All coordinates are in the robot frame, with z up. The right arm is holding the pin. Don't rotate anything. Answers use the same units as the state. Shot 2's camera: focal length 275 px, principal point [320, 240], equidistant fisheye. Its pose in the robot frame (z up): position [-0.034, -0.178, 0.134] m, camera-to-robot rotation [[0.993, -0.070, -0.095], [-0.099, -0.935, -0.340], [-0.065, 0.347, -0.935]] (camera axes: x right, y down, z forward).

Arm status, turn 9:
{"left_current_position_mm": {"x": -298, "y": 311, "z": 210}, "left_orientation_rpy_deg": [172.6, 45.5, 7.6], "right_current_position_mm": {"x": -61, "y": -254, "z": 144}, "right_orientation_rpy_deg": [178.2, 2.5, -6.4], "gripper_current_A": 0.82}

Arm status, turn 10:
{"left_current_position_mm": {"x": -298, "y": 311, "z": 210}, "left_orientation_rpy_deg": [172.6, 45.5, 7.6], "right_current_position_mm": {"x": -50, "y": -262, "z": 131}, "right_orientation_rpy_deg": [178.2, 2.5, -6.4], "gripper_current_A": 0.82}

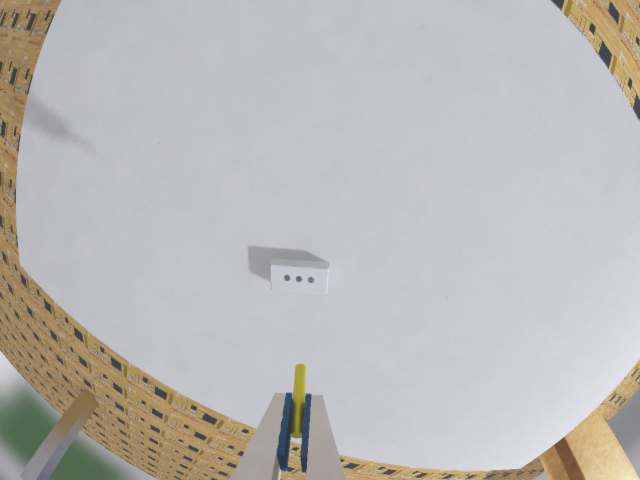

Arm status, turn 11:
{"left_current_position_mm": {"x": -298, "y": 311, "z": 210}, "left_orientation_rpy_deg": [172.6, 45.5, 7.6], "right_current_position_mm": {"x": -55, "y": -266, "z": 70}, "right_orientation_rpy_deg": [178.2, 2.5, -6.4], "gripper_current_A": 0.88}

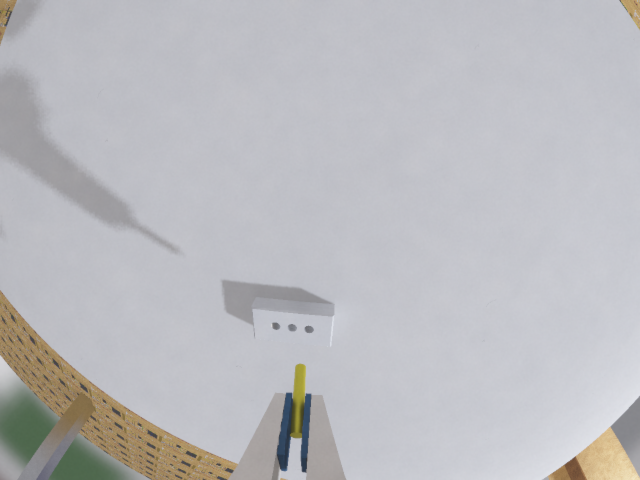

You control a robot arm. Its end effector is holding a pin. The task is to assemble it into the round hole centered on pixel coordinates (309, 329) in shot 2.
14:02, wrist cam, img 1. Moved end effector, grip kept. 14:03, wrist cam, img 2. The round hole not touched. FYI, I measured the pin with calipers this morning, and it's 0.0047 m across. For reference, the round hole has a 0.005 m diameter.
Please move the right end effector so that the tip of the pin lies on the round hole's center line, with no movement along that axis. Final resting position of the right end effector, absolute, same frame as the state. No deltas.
{"x": -54, "y": -266, "z": 70}
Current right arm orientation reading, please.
[178.2, 2.5, -6.4]
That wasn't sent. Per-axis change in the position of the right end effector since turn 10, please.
{"x": -5, "y": -4, "z": -61}
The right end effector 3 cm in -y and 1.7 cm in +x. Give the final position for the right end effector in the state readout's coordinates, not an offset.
{"x": -38, "y": -296, "z": 70}
